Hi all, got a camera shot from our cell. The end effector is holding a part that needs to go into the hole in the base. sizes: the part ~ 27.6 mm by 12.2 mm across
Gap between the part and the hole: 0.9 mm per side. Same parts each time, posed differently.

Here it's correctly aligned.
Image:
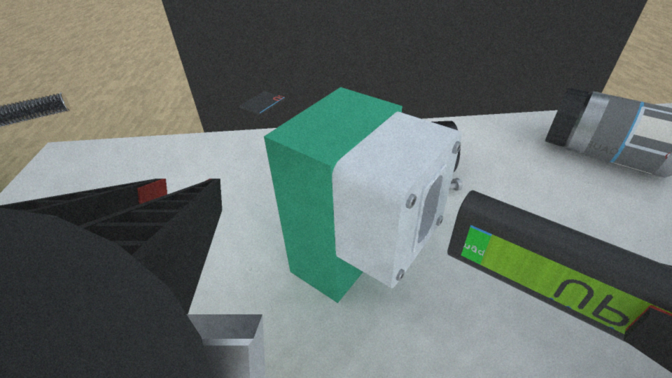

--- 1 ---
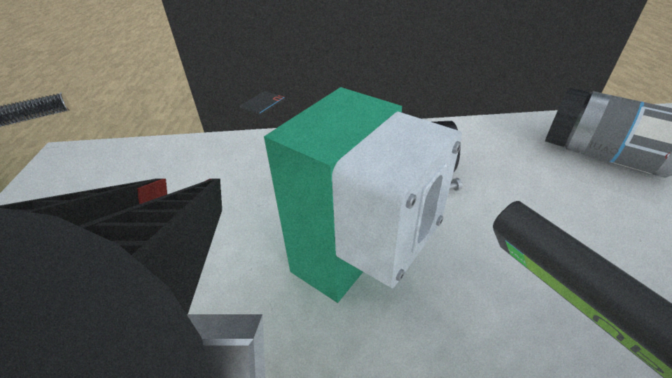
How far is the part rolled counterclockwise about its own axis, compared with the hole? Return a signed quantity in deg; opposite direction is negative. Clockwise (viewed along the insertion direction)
32
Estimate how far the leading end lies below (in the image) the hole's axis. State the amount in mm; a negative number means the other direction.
-6
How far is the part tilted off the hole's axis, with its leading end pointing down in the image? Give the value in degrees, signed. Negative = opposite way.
-15
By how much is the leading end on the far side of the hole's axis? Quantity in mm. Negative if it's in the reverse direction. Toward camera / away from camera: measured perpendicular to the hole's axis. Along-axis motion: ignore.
4
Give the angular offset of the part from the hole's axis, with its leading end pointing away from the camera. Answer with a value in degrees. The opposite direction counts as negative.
16
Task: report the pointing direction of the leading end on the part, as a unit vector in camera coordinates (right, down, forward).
[-0.52, -0.55, 0.65]
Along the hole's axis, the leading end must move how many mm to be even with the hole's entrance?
25 mm

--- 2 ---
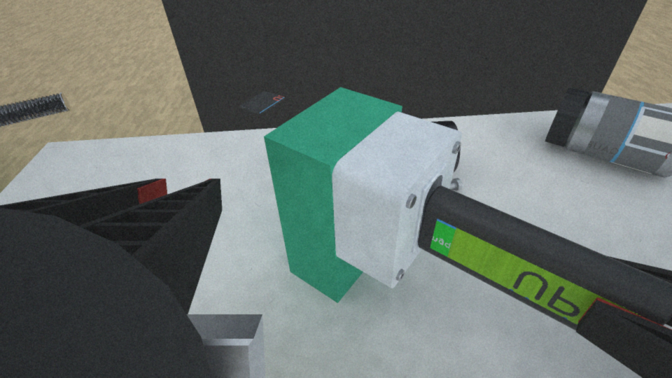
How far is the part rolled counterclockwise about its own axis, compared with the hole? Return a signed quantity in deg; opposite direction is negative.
0
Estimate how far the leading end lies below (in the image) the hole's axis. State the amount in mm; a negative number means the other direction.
2
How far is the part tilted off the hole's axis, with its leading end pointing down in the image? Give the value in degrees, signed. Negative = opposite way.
-1
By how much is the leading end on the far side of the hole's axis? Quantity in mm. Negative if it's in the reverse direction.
1
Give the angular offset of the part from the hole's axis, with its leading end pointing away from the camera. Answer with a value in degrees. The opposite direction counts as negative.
0
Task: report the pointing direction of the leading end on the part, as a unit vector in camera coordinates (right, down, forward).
[-0.79, -0.40, 0.47]
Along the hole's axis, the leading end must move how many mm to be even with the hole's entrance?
0 mm

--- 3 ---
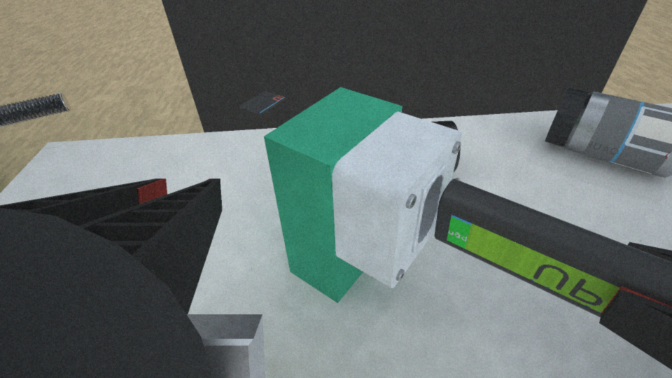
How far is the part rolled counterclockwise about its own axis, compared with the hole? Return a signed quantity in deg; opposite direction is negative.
9
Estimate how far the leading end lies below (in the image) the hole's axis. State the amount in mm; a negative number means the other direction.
-2
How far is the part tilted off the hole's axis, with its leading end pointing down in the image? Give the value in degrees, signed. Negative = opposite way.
0
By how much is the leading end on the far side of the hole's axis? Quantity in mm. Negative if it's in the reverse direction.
1
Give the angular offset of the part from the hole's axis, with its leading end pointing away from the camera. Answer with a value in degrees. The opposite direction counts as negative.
0
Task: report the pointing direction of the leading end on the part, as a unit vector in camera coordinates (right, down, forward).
[-0.80, -0.38, 0.47]
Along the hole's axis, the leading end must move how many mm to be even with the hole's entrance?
4 mm

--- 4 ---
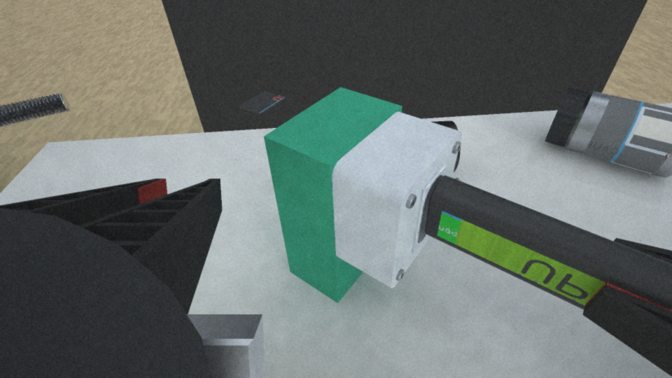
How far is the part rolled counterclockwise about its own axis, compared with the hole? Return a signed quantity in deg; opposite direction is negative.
10
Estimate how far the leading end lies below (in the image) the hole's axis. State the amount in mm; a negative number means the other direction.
-2
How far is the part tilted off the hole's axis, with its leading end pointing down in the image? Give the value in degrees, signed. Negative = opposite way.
0
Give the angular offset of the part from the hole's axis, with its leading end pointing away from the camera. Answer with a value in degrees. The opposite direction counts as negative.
-2
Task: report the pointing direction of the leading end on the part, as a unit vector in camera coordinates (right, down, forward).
[-0.81, -0.39, 0.43]
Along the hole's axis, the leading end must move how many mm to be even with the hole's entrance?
1 mm

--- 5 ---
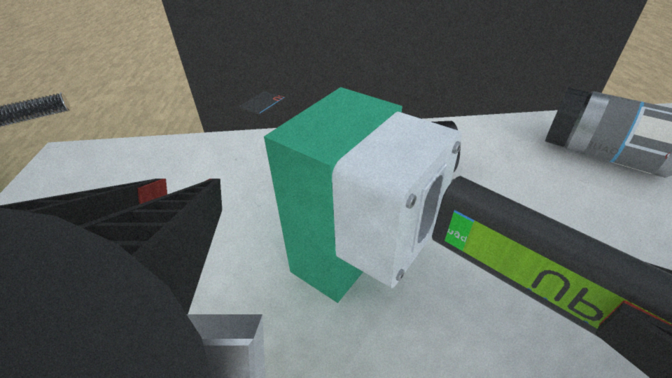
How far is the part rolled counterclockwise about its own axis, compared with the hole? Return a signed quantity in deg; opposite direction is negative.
0
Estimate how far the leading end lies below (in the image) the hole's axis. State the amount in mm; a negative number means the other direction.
-3
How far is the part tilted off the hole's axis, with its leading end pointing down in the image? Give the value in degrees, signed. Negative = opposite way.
-5
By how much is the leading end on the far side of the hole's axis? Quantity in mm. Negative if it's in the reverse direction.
-3
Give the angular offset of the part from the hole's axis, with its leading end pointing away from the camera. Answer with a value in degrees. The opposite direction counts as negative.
2
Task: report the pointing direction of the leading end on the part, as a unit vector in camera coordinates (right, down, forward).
[-0.75, -0.45, 0.49]
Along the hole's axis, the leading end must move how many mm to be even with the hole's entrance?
5 mm

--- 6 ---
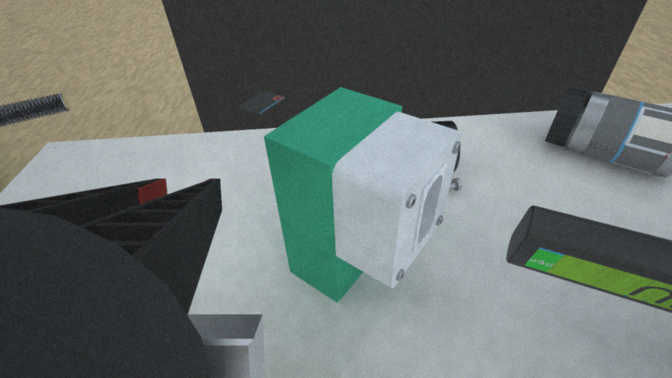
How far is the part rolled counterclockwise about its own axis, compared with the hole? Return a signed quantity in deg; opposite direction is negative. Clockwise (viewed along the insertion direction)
18
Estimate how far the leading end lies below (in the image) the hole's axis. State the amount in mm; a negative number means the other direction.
-4
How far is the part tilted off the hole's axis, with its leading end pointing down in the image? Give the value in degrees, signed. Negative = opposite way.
8
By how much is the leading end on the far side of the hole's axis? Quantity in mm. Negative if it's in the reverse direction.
2
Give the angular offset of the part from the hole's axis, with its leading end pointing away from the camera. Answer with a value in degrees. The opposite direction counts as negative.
-10
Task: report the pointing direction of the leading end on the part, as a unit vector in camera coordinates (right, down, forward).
[-0.91, -0.26, 0.32]
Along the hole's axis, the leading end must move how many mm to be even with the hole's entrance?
29 mm

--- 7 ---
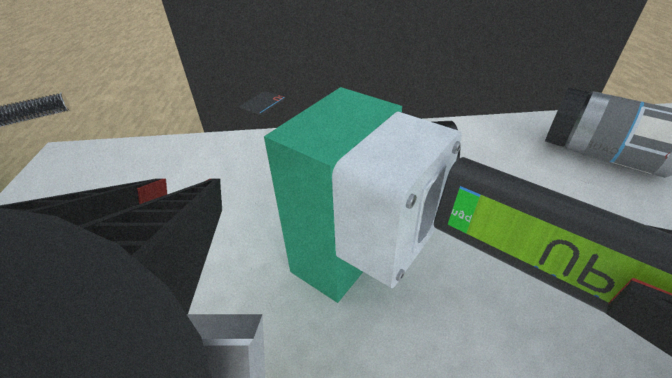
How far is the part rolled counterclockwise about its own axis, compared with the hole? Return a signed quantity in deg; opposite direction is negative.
-13
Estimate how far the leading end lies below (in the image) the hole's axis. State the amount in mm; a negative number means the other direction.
-8
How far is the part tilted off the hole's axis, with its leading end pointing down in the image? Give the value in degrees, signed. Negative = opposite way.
-2
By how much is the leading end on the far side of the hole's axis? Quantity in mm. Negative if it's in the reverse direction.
-3
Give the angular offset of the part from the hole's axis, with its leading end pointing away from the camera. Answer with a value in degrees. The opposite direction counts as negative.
3
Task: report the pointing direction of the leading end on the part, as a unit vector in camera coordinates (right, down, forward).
[-0.77, -0.40, 0.50]
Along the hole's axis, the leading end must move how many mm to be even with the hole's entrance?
4 mm
